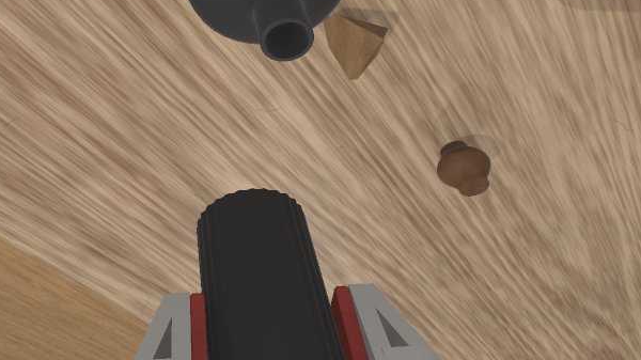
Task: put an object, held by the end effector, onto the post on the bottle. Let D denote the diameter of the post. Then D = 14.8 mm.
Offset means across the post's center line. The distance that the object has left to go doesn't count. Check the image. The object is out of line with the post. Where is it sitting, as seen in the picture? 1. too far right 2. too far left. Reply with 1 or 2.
2
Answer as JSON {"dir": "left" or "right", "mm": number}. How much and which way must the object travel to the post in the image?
{"dir": "right", "mm": 16.6}
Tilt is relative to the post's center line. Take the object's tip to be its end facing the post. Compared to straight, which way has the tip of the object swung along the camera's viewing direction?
Away from the camera
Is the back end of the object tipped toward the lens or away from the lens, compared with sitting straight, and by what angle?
Toward the lens, 2°
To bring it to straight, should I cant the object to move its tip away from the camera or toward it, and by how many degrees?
Tip toward the camera, 2°
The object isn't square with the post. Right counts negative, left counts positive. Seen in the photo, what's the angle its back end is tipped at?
-2°
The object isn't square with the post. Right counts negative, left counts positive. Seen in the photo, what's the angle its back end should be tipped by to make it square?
2°
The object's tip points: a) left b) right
a
